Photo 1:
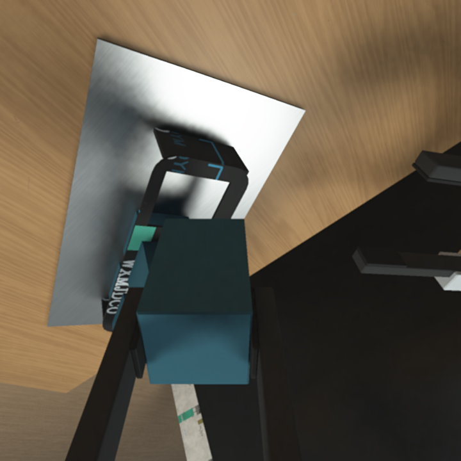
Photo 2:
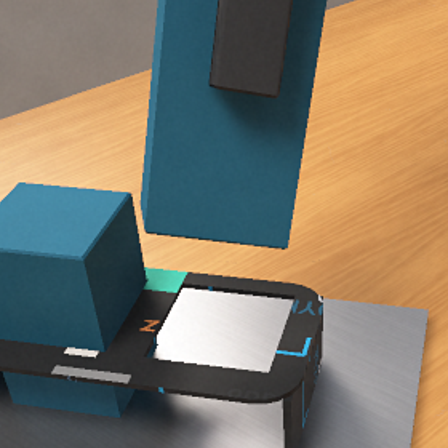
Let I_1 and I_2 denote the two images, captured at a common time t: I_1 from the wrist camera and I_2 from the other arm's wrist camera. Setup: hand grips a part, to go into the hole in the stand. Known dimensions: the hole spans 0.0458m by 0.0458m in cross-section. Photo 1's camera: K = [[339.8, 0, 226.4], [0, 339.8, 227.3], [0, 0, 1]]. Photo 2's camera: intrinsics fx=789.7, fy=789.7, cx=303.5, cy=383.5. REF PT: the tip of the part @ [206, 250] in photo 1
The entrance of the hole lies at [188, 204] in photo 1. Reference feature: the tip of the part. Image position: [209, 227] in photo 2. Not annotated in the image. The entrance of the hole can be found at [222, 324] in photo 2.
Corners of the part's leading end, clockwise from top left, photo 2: [142, 206], [261, 221], [284, 249], [147, 233]
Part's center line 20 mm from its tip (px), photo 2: [217, 166]
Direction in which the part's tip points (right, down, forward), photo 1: [0.00, -0.52, 0.86]
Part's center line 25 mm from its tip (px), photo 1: [203, 276]

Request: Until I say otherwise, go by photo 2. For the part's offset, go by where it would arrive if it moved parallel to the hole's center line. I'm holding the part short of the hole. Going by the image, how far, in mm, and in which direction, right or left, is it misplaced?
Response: 1 mm, left

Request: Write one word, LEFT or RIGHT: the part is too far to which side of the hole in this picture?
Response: LEFT

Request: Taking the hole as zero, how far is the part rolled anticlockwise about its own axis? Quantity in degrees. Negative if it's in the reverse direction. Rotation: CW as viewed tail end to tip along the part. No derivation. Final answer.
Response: 22.2

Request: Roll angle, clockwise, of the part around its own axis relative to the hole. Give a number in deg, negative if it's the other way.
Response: -22.2
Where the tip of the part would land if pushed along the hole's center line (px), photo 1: [189, 205]
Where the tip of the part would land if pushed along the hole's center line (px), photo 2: [219, 325]

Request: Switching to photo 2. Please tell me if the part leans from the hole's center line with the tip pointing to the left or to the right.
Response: Left

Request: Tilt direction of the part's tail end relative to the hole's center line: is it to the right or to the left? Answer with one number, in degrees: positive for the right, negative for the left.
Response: 12.6
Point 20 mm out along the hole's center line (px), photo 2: [218, 280]
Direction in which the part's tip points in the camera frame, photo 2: [-0.16, 0.92, 0.36]
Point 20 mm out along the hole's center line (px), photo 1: [196, 224]

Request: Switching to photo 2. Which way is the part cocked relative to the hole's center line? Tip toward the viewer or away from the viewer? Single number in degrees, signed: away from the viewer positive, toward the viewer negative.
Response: -19.5

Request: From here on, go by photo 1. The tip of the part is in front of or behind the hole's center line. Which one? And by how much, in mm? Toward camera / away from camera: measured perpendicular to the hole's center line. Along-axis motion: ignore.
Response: 1 mm behind
